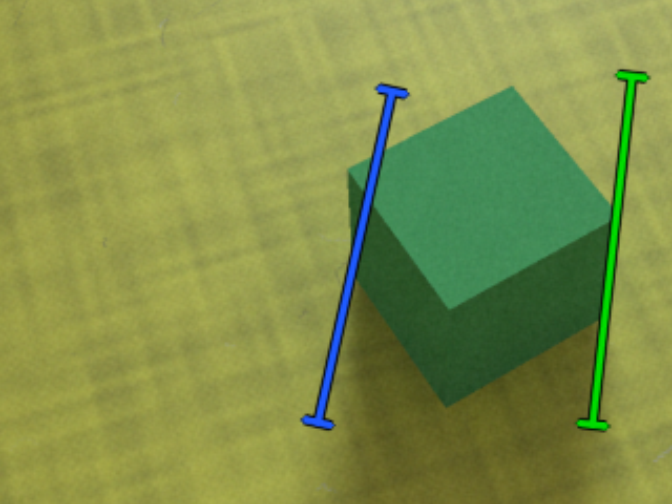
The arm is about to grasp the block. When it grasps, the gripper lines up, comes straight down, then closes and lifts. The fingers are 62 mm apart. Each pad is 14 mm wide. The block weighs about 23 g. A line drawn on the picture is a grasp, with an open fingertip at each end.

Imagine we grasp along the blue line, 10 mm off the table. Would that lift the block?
No.
